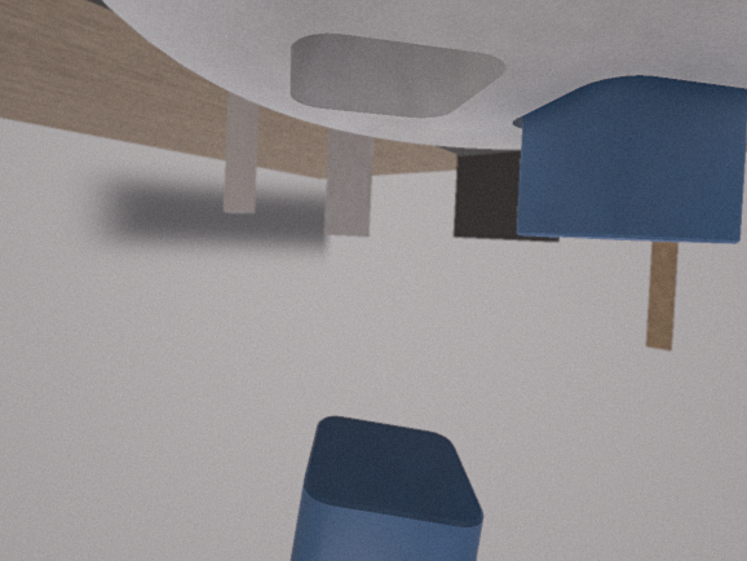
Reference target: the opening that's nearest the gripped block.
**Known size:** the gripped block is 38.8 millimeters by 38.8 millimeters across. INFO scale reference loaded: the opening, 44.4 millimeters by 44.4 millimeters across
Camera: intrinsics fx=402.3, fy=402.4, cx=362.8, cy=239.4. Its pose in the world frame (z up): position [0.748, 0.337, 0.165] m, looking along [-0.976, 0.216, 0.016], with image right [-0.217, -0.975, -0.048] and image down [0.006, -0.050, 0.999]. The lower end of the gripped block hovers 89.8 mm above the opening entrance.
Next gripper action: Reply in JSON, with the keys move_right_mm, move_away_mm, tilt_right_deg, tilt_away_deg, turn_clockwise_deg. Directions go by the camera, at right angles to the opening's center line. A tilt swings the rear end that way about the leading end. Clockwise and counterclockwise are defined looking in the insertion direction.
{"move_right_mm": -5.3, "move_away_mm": -2.6, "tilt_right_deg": 7, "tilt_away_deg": 1, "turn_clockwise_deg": 10}
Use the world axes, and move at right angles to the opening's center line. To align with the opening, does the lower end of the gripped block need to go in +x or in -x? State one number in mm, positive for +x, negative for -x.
3
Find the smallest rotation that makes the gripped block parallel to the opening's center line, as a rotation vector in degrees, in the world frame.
[6, -2, 0]
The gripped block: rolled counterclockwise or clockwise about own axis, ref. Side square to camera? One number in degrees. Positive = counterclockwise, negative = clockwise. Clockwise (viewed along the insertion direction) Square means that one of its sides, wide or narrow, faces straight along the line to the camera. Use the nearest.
-9
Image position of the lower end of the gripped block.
[389, 458]
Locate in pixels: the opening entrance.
[385, 86]
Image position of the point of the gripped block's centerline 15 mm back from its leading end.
[379, 518]
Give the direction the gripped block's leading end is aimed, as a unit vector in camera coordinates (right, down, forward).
[0.16, -0.99, -0.01]
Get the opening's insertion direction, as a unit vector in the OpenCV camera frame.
[0.05, -1.00, -0.02]
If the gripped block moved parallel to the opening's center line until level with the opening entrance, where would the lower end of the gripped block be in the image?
[407, 90]
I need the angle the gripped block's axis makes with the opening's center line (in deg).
7 degrees
